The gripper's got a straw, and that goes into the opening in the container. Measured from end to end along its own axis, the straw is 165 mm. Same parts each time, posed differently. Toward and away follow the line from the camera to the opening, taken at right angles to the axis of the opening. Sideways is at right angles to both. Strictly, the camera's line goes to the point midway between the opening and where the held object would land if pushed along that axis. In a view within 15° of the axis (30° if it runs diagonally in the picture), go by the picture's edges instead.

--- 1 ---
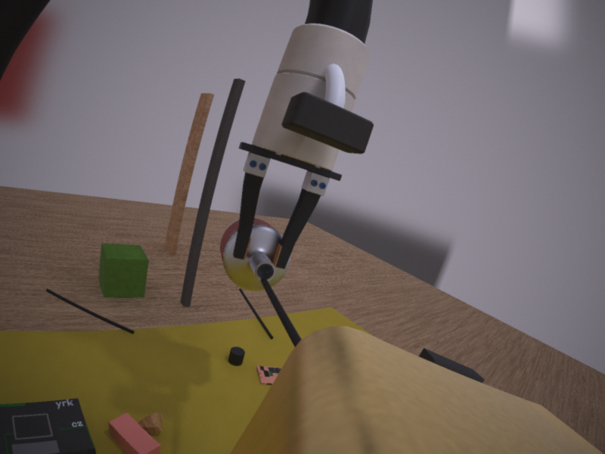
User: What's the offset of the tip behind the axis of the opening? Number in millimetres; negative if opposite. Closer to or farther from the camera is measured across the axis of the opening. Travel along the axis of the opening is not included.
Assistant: 2
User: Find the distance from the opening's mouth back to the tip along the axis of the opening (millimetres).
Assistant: 9 mm

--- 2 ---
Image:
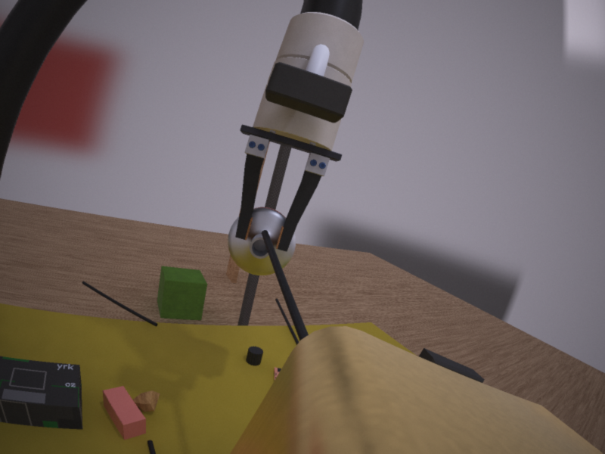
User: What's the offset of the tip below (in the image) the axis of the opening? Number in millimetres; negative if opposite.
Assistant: -14
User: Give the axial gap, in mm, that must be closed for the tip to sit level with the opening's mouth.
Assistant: Can't tell exactly from nearly end-on: about 16 to 43 mm. A look from the side would help.

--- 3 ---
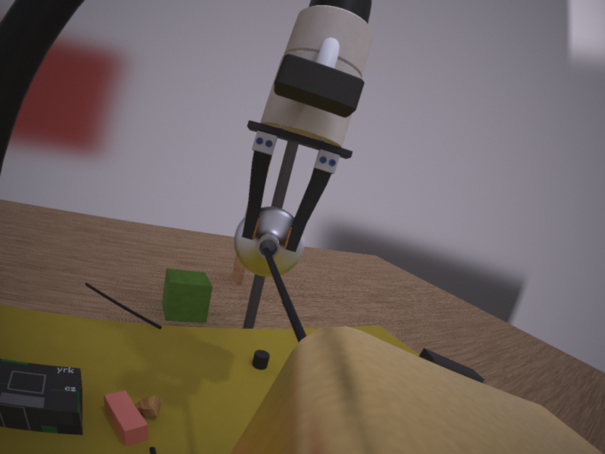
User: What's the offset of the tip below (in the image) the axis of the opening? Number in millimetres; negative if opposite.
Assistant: 1
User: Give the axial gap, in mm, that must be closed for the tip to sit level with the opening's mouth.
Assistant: Can't tell exactly from nearly end-on: about 0 to 26 mm. A look from the side would help.

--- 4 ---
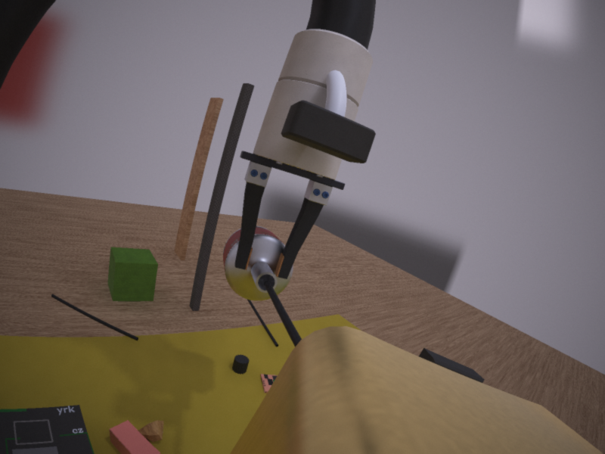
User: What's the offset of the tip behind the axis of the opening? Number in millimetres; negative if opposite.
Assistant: 0
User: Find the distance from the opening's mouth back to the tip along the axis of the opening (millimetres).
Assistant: 3 mm

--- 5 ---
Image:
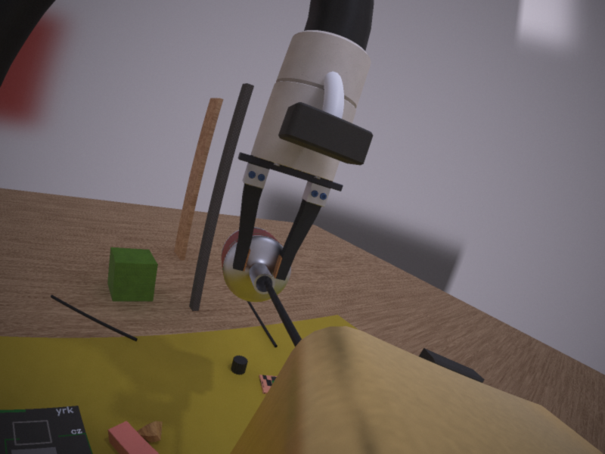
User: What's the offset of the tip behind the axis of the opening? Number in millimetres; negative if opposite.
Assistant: 0
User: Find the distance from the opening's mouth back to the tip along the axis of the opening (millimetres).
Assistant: 3 mm

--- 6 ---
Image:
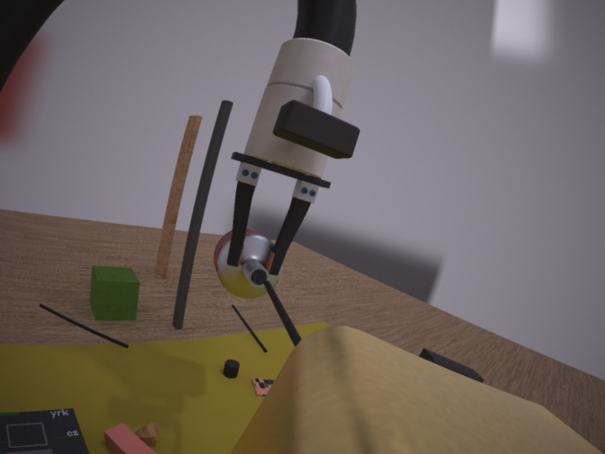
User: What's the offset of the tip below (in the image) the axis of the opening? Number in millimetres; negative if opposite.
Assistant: 2
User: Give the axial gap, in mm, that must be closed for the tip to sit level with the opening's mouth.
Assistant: Can't tell exactly at this size: about 7 to 36 mm. A closer look would settle it.

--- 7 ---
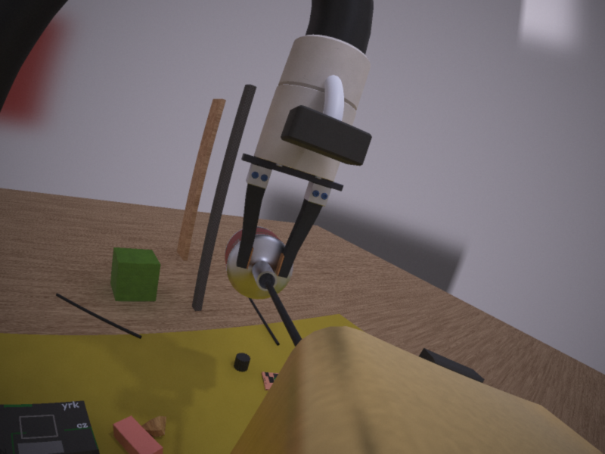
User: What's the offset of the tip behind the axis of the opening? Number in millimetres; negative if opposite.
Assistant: -2
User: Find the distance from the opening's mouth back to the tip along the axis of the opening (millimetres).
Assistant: 11 mm

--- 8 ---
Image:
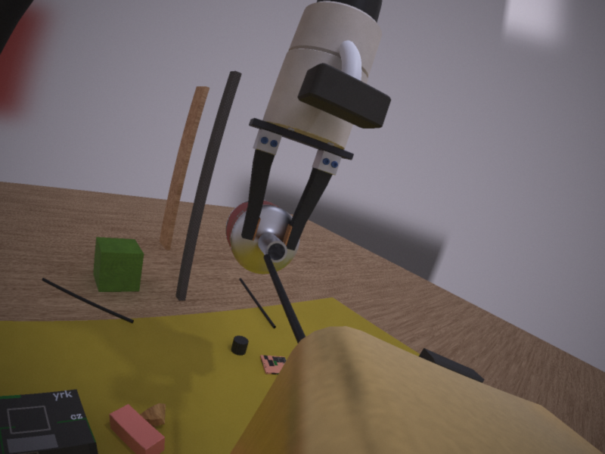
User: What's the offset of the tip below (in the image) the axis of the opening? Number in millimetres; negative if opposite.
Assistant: 3
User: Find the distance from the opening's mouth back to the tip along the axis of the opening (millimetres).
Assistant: 2 mm
